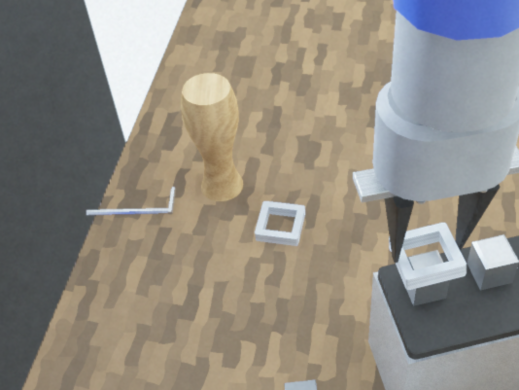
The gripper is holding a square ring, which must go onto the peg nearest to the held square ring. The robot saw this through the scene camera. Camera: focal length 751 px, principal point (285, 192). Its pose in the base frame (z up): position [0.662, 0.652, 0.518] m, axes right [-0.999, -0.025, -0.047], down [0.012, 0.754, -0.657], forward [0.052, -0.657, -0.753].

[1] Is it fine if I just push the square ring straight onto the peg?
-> Not yet. Tilt the square ring's tail end 7 degrees right and 4 degrees closer to the camera, pivoting on its lower end. Then push it straight on.

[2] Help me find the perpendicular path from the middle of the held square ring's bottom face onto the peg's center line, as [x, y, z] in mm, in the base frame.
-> [-1.1, -0.1, 0.0]

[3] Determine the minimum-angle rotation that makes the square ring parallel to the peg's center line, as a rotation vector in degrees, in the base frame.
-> [-5, -6, 0]

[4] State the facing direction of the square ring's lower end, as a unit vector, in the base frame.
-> [-0.10, 0.09, -0.99]

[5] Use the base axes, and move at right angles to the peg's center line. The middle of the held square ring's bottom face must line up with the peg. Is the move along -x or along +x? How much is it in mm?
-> -x, 1.1 mm
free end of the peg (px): (427, 265)
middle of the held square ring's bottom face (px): (426, 260)
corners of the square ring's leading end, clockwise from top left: (388, 246), (445, 232), (466, 275), (406, 290)
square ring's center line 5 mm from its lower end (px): (426, 255)
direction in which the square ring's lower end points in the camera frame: [0.15, 0.72, 0.68]
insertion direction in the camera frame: [0.05, 0.66, 0.75]
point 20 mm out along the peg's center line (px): (430, 246)
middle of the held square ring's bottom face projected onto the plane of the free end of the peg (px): (425, 265)
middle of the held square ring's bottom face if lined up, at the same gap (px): (428, 260)
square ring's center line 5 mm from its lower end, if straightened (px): (427, 256)
